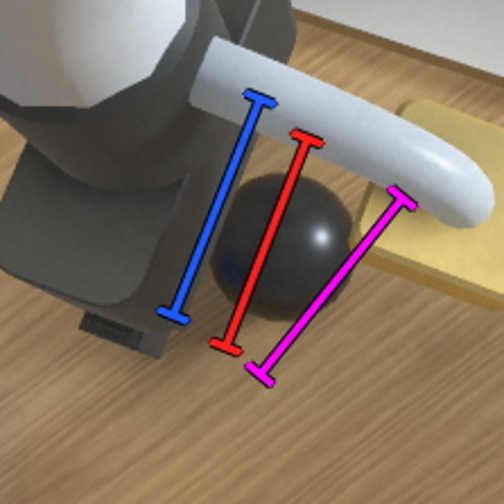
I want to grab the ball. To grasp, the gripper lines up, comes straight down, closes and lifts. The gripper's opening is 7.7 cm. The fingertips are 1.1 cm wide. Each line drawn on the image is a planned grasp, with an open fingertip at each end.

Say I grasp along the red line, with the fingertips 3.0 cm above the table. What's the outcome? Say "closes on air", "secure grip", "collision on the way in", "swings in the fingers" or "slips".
secure grip
